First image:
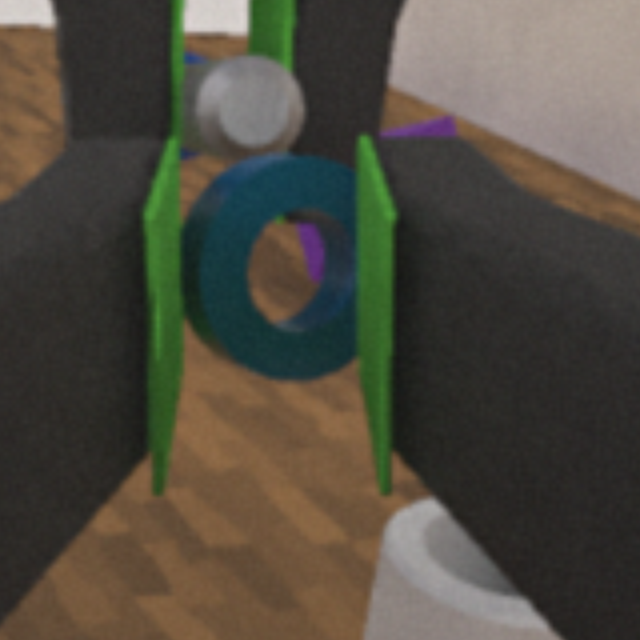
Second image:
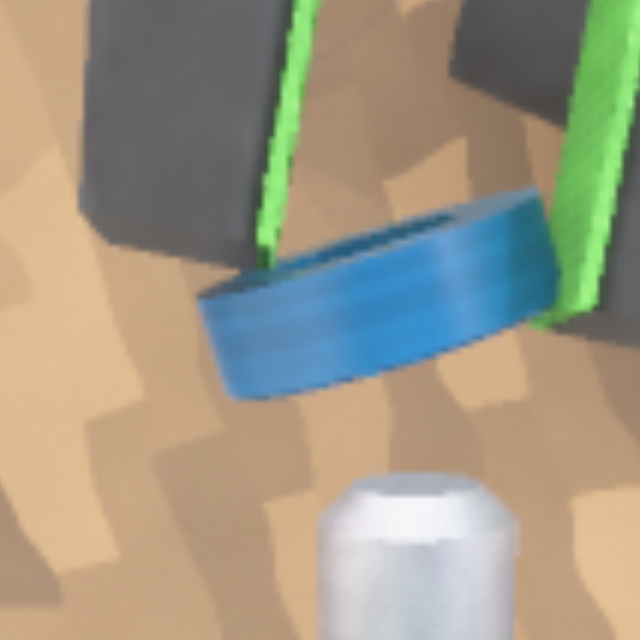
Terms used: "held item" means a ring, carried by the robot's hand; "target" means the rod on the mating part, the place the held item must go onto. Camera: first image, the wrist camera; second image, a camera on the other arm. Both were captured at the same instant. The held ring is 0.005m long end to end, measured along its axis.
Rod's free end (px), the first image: (254, 110)
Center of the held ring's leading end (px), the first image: (272, 263)
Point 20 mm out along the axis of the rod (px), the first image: (308, 113)
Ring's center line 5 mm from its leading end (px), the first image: (302, 270)
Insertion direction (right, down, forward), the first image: [-0.18, -0.10, 0.98]
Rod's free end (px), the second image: (415, 484)
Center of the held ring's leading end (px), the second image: (396, 345)
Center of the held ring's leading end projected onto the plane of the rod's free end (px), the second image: (397, 440)
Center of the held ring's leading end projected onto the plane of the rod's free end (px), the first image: (261, 257)

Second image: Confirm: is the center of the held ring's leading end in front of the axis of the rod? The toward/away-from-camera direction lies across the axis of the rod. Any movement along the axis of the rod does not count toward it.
No

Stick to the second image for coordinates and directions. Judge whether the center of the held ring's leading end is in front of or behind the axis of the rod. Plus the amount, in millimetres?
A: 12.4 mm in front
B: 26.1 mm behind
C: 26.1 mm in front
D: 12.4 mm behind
D

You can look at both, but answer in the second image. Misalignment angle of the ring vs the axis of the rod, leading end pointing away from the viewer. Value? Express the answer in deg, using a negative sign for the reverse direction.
0

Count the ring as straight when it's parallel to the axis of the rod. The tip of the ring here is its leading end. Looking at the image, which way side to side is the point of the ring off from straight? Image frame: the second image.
Right

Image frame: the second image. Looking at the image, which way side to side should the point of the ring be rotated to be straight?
Left

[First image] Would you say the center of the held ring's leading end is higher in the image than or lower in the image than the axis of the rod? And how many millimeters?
12.4 mm lower

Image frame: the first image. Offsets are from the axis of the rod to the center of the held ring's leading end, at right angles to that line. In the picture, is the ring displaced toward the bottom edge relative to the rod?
Yes

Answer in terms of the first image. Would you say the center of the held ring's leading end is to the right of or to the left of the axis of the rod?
Right

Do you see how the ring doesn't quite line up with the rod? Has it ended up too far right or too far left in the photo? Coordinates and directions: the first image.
It's ended up too far right.
